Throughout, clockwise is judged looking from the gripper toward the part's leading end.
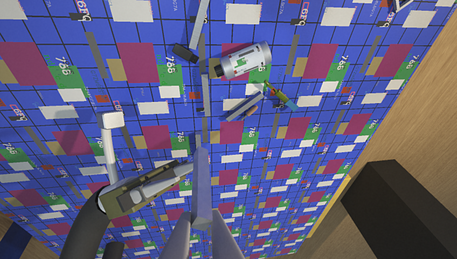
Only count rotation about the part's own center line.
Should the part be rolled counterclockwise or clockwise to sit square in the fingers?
Counterclockwise
